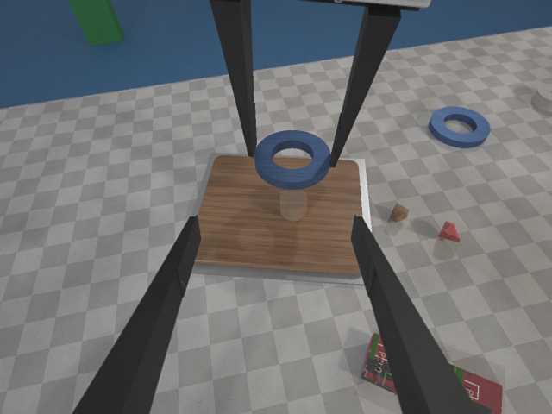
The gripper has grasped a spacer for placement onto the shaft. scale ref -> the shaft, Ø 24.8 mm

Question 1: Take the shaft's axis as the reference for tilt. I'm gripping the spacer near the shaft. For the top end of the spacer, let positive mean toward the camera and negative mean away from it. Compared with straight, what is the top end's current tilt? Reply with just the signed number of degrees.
-2

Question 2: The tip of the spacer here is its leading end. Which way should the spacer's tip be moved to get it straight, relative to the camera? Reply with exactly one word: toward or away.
away

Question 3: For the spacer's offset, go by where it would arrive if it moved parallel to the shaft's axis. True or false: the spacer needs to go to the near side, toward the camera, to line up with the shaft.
True

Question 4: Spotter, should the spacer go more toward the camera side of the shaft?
Yes
